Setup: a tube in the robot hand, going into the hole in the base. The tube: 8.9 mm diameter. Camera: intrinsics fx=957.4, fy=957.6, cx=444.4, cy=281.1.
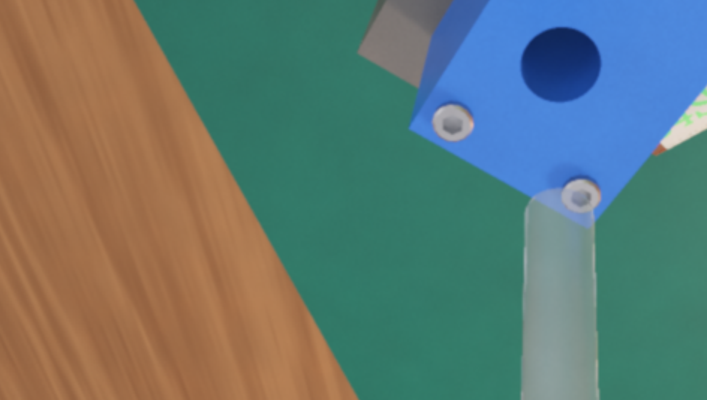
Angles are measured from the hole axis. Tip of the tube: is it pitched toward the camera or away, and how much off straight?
Toward, 22°
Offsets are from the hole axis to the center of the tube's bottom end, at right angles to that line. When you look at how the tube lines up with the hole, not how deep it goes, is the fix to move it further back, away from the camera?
No
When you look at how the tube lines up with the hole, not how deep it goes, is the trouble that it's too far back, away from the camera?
Yes
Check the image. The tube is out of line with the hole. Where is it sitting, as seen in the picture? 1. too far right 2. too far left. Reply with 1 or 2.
2
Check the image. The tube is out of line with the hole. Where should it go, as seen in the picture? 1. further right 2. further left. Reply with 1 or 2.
1
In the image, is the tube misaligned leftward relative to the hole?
Yes
